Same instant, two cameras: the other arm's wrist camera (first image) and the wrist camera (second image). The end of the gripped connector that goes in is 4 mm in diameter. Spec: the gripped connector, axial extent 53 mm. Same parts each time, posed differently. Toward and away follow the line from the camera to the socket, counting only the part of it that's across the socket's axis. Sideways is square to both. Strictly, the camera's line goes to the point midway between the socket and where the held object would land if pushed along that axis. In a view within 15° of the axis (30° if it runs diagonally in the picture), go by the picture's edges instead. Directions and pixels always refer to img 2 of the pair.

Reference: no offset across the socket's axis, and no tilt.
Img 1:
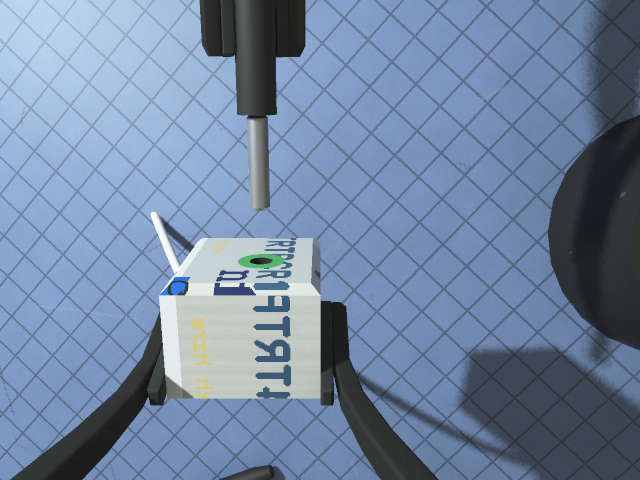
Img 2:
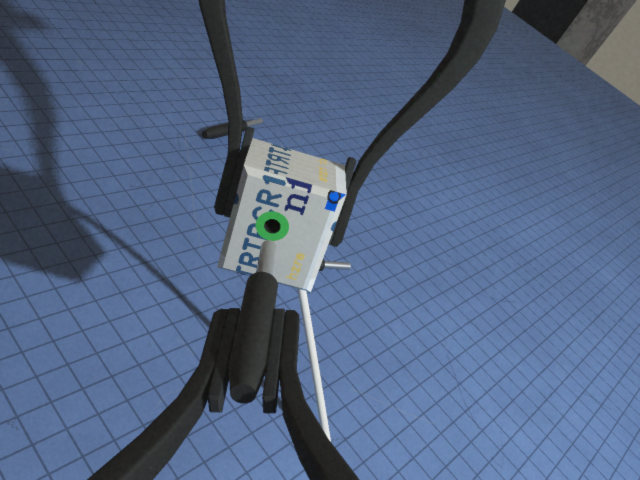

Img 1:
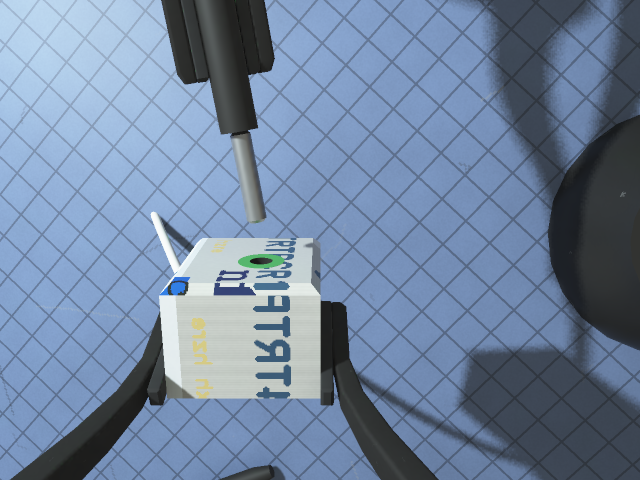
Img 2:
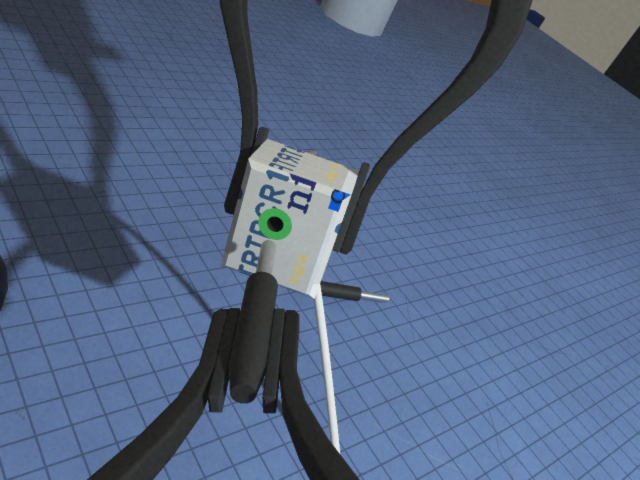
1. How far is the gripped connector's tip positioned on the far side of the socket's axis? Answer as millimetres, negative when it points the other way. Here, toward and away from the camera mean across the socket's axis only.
+2.6

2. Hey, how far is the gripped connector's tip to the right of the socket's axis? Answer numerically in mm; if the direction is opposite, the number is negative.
+1.4

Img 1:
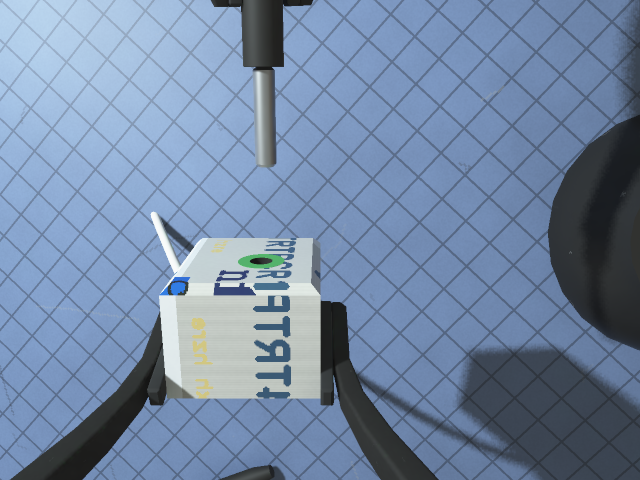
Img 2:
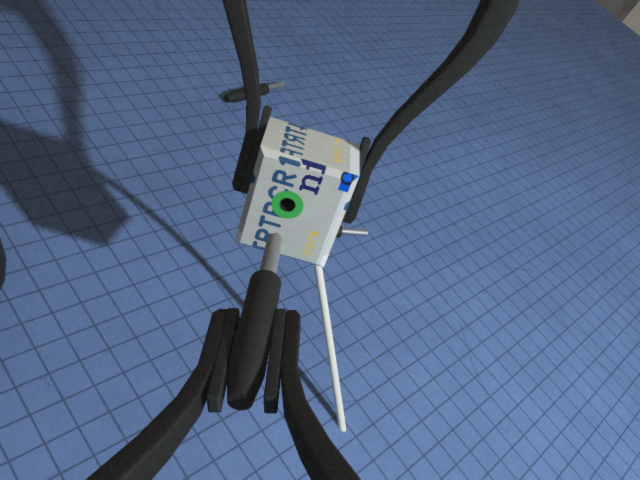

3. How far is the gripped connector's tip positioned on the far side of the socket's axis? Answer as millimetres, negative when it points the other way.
-1.0

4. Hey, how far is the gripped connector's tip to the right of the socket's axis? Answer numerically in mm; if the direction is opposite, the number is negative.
-1.4

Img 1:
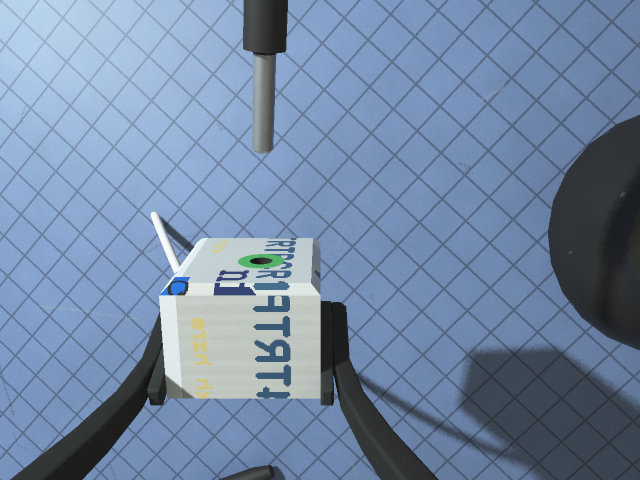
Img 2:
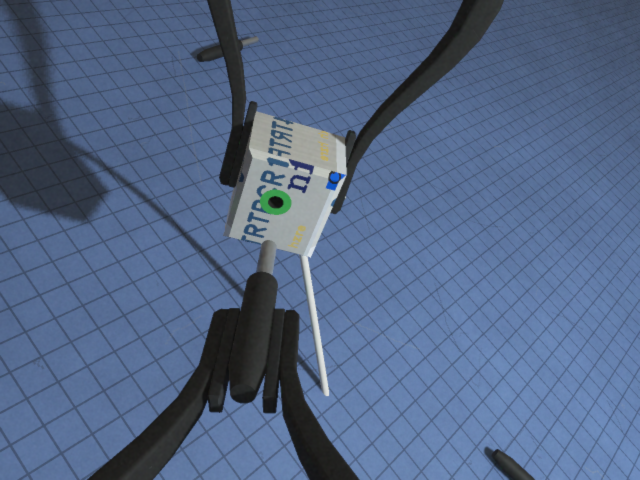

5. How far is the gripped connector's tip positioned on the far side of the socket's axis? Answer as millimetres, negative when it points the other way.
-2.7

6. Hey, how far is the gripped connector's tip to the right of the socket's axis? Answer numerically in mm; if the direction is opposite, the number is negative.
-0.6
